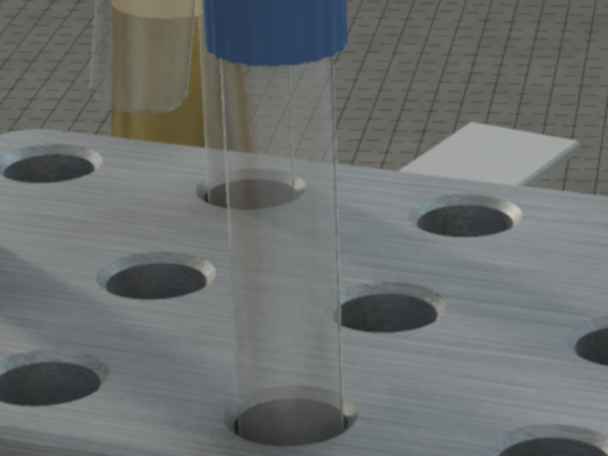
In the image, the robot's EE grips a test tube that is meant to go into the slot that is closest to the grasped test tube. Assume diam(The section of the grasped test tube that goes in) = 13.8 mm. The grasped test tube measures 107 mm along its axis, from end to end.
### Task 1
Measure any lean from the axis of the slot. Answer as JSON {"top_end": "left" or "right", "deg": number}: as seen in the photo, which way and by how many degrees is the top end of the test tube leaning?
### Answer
{"top_end": "right", "deg": 8}
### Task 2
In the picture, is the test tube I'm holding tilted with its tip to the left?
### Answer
Yes
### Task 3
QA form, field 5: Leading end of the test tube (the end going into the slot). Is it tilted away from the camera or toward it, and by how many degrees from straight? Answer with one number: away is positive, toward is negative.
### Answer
4°
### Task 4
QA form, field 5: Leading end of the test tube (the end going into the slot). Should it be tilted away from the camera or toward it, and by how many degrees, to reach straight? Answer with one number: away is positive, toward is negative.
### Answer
-4°
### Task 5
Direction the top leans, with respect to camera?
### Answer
Toward the camera.
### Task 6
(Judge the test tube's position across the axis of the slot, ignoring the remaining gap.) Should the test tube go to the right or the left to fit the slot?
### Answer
It should go to the right.
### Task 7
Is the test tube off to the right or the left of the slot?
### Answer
It's off to the left.
